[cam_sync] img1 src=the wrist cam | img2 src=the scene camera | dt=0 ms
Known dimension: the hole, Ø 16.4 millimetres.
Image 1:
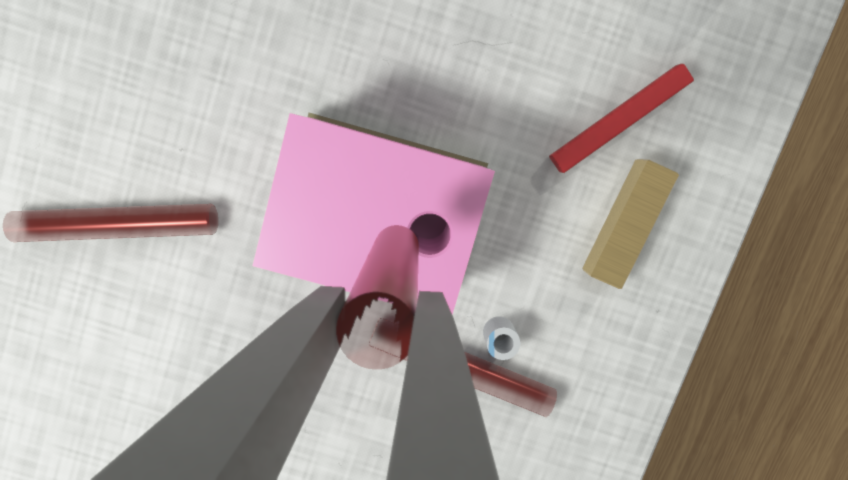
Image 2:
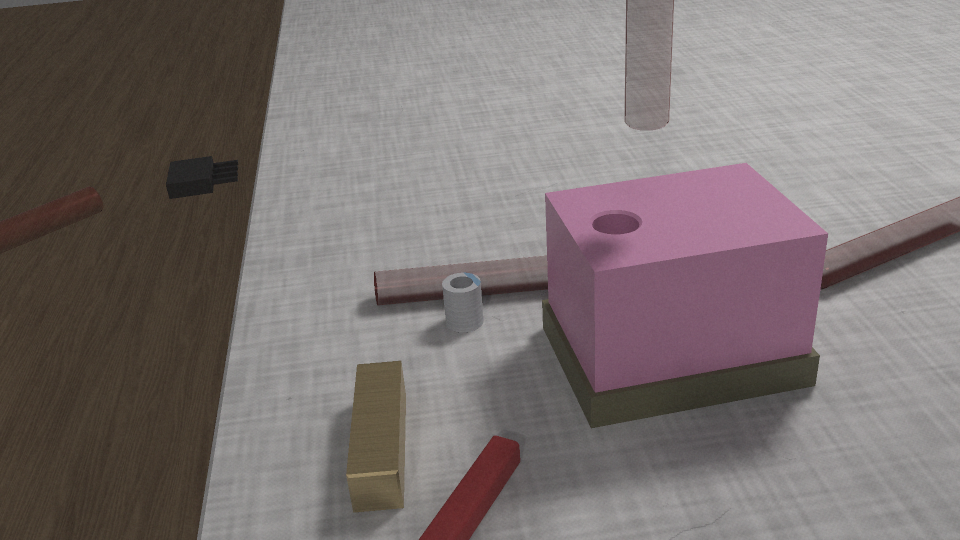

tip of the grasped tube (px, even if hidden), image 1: [396, 246]
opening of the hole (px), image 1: [429, 234]
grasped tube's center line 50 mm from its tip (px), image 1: [389, 278]
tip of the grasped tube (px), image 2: [646, 123]
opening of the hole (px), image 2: [615, 221]
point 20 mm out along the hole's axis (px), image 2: [616, 169]
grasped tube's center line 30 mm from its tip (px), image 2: [649, 34]
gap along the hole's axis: 34 mm
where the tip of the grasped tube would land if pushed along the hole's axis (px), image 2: [644, 214]
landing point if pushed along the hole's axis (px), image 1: [400, 232]
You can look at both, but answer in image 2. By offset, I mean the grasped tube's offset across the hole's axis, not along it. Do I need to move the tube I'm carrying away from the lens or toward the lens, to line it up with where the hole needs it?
I need to move it toward the lens.
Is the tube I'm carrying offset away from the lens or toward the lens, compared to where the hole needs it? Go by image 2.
It's offset away from the lens.
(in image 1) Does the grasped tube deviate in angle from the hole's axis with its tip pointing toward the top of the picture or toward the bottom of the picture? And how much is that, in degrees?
0°
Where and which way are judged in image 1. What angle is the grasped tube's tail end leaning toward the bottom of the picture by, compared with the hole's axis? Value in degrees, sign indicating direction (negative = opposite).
0
